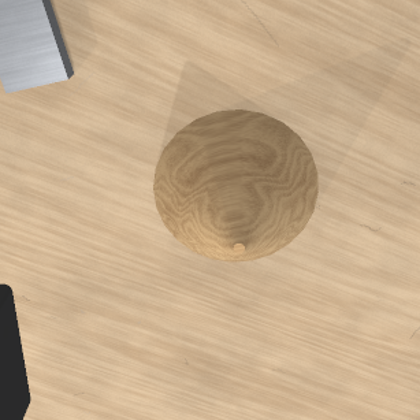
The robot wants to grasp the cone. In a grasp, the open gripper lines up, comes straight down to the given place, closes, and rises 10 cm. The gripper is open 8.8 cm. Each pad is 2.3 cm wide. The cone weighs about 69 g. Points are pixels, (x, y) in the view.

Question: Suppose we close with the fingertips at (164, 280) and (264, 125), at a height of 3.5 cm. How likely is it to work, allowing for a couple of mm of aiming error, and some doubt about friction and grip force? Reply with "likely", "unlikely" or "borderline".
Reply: borderline
